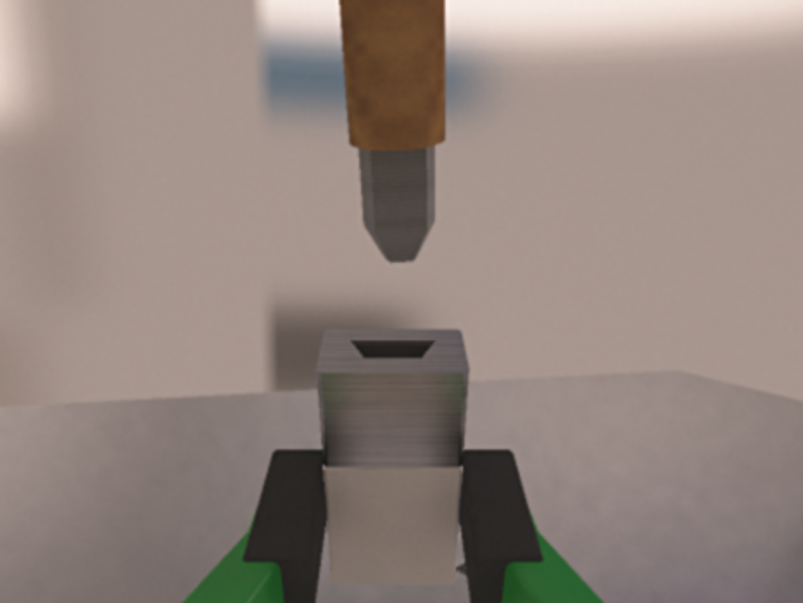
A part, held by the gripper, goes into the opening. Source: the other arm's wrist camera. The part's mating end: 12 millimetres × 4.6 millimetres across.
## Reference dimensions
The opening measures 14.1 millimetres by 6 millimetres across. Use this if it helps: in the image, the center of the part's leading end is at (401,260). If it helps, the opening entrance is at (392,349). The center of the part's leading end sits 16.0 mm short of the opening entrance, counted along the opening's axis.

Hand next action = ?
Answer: Tilt the part's back end 2° to the right, pivoting on its tip. Turn it 3° clockwise, as seen from its back end. Shift the part 1.4 mm to the left and 1.1 mm nearer to the camera. Then guide it straight in.
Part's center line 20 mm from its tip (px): (396,132)
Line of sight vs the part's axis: 70°
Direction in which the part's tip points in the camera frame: [0.04, 0.84, 0.54]
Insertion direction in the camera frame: [0.00, 0.85, 0.53]
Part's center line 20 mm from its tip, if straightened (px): (402,131)
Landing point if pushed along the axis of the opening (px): (400,346)
